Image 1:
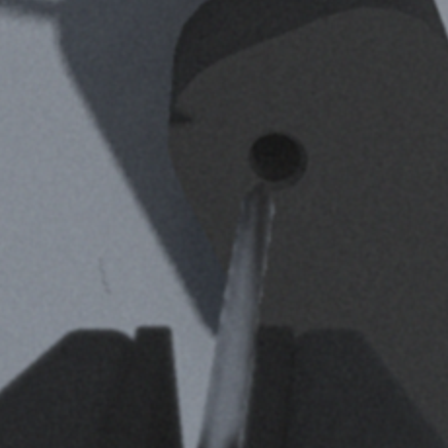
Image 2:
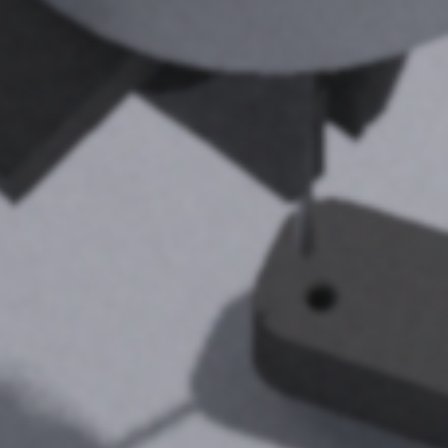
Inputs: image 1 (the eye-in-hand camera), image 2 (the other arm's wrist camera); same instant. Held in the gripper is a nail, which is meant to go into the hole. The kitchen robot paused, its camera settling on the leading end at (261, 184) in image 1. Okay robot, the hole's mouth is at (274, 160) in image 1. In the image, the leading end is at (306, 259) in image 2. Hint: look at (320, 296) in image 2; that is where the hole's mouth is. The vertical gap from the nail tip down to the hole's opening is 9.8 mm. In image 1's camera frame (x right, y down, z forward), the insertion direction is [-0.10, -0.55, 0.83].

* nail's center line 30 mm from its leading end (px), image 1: (230, 377)
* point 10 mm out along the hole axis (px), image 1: (278, 208)
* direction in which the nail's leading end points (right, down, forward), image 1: [0.00, -0.57, 0.82]
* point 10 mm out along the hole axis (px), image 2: (323, 262)
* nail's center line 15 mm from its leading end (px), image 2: (305, 209)
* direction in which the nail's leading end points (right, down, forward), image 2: [0.12, 0.32, 0.94]
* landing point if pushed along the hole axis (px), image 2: (303, 294)
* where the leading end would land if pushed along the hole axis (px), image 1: (259, 138)

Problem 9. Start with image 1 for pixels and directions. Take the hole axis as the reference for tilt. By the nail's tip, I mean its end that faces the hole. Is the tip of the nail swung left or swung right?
It's swung right.

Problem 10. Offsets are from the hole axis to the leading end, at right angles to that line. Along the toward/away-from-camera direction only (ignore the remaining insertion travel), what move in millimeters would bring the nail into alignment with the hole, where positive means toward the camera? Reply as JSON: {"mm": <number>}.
{"mm": -2}

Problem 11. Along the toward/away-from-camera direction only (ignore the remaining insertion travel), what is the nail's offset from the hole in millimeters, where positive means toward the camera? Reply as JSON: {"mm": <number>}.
{"mm": 2}

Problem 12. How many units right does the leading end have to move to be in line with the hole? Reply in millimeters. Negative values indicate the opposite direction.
1

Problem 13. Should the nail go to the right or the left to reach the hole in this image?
The right

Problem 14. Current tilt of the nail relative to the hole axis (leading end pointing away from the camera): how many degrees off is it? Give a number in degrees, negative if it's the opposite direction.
-1
